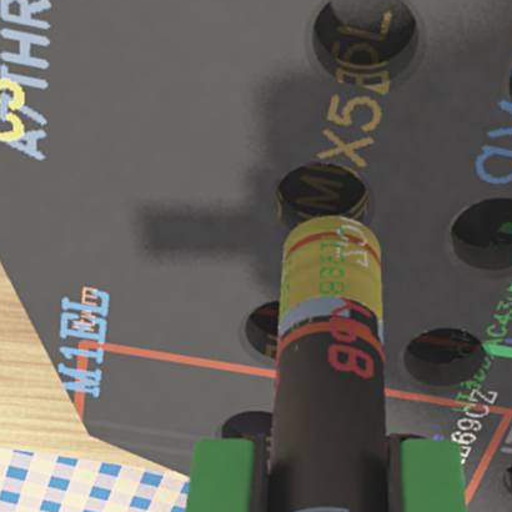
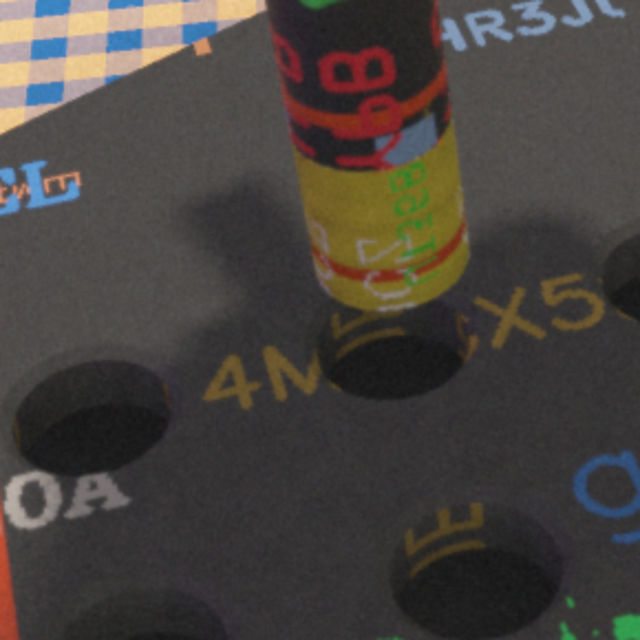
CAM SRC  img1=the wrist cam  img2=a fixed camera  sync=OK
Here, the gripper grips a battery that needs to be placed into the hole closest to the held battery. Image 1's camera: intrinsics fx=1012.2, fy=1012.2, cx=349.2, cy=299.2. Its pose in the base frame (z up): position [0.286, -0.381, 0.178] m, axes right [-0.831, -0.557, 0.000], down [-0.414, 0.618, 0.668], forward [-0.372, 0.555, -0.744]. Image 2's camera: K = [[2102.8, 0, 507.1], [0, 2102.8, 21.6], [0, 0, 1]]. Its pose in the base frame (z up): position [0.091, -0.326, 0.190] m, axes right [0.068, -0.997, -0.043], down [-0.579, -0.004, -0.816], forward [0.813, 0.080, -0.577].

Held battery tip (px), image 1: [332, 251]
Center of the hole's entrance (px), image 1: [321, 206]
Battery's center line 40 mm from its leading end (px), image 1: [328, 473]
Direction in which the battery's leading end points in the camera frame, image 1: [0.00, -0.70, 0.71]
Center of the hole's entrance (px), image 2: [392, 336]
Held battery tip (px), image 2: [392, 258]
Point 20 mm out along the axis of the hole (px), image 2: [375, 174]
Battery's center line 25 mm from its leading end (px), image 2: [358, 43]
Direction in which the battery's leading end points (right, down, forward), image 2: [0.08, 0.80, 0.60]
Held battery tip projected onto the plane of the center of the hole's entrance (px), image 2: [401, 347]
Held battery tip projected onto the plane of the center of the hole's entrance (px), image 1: [332, 206]

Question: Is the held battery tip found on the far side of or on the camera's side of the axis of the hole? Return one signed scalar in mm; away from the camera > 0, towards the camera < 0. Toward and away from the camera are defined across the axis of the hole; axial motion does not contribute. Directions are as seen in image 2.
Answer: -2

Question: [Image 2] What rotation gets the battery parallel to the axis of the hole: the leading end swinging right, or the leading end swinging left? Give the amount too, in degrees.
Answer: Left, 2 degrees

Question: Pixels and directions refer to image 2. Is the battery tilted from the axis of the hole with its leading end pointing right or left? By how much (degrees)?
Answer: Right, 2 degrees

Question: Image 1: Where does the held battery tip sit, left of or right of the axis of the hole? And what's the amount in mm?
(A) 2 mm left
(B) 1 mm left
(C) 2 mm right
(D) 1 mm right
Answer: C

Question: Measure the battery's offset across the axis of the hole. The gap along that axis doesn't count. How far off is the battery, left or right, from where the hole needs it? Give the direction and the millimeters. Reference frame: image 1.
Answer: 2 mm right

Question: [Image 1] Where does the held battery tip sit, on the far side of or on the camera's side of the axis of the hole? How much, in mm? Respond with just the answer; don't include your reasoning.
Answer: 0 mm
